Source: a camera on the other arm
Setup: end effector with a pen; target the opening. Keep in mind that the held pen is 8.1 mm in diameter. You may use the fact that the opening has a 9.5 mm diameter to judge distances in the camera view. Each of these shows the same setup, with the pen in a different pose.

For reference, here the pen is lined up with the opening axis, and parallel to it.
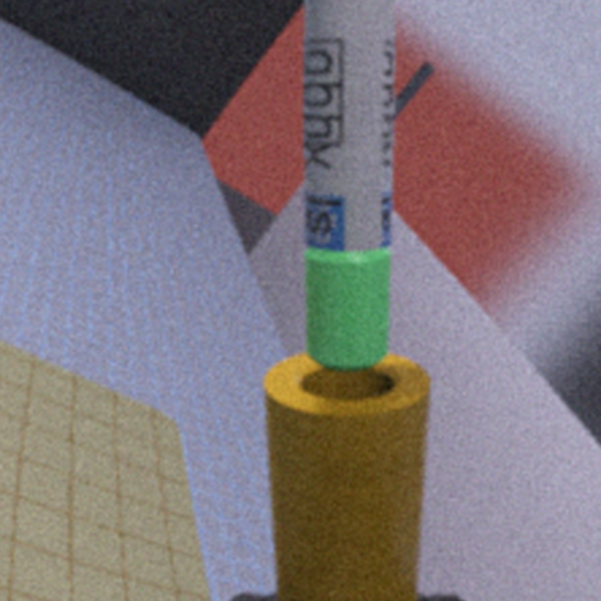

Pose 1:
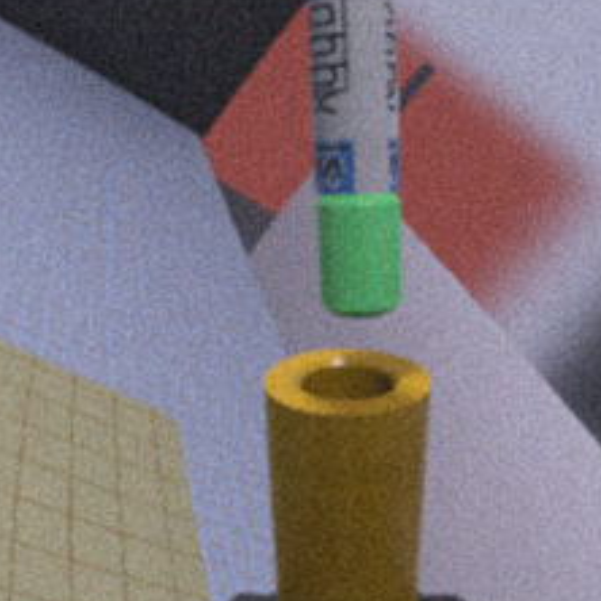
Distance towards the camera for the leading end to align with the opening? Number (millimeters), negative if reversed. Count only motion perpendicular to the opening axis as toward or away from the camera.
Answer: 2.0

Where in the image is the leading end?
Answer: (361, 310)

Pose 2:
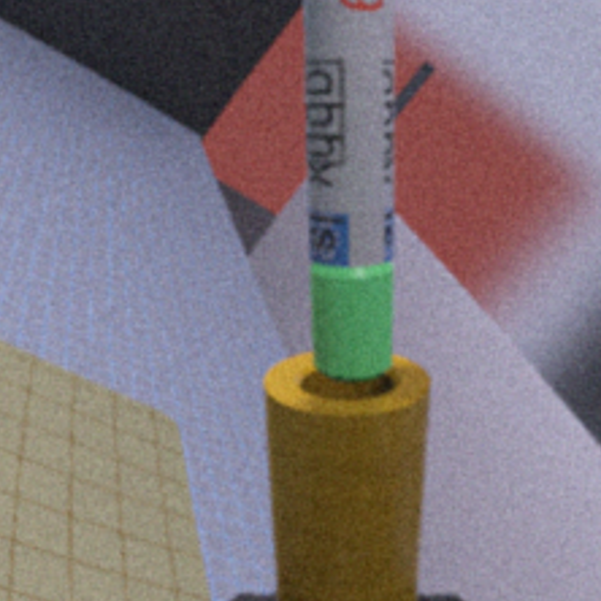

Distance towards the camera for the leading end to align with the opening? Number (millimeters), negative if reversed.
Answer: 1.5

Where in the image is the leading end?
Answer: (352, 370)

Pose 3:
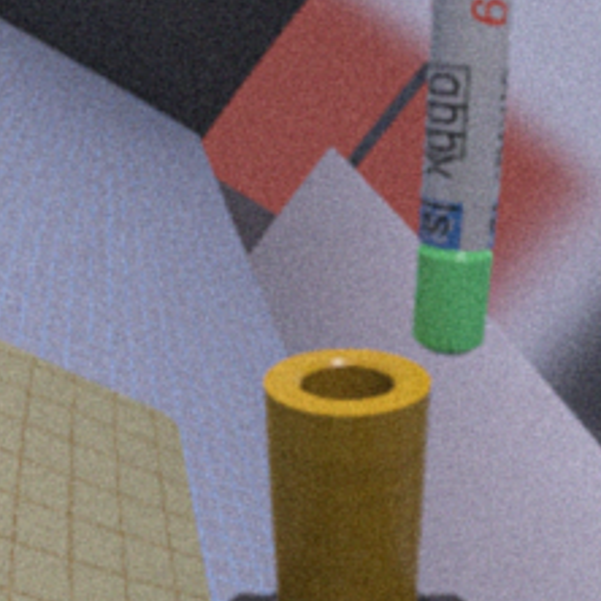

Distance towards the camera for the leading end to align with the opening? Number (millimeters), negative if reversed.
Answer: 9.7

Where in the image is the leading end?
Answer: (447, 345)

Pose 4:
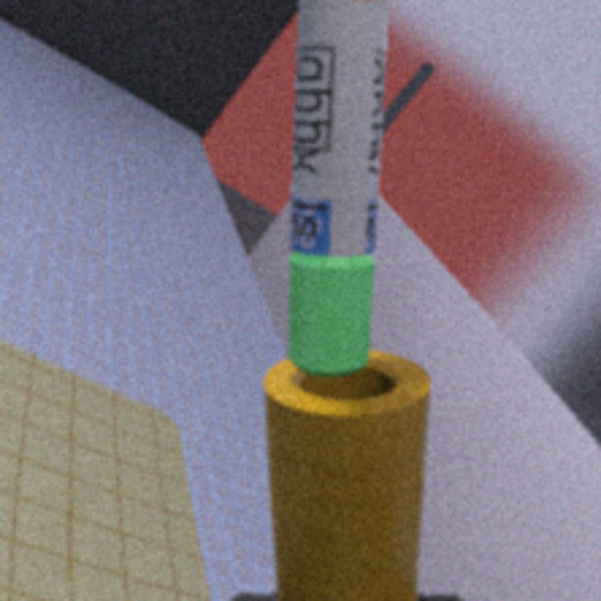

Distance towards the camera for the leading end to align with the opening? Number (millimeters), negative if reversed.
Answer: 0.1

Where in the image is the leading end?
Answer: (328, 366)

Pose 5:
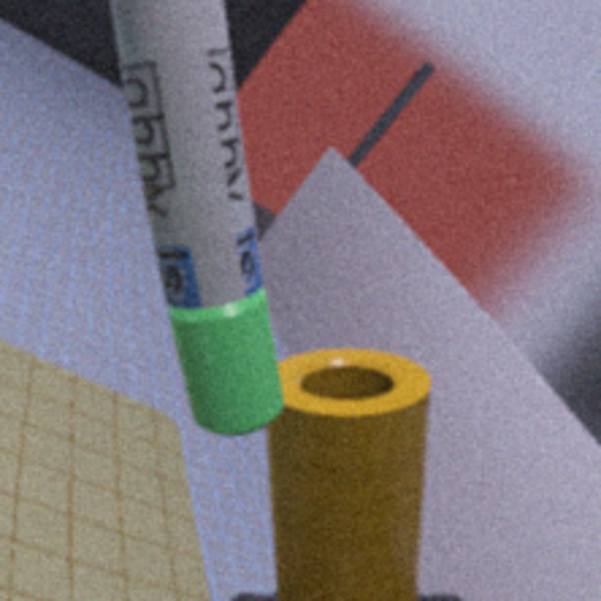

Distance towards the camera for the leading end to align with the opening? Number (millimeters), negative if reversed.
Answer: -9.4

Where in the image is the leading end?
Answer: (240, 418)

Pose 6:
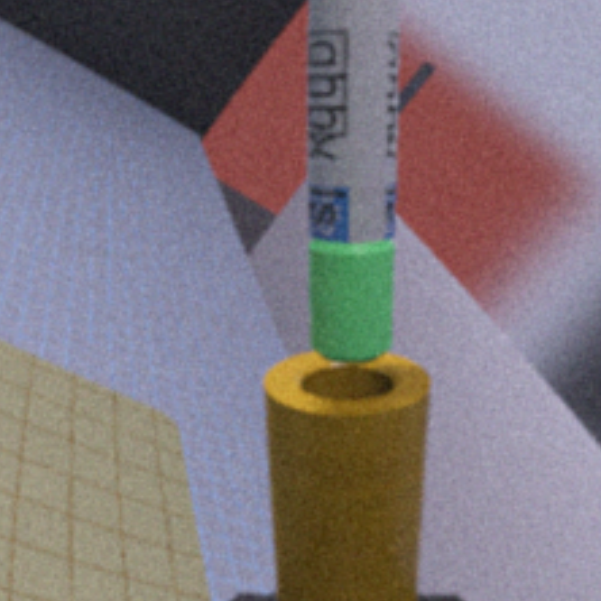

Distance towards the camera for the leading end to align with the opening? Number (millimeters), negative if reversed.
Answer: 0.1

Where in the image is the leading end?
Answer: (351, 353)

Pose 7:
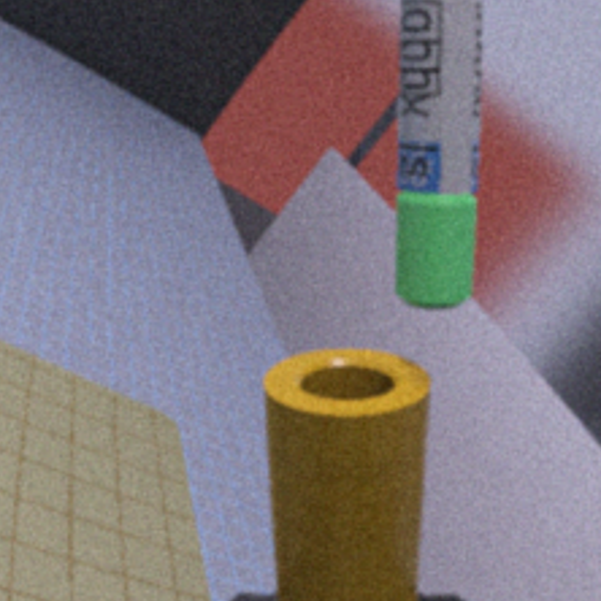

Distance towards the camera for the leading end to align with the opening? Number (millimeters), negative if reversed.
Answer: 6.3

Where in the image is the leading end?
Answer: (432, 301)
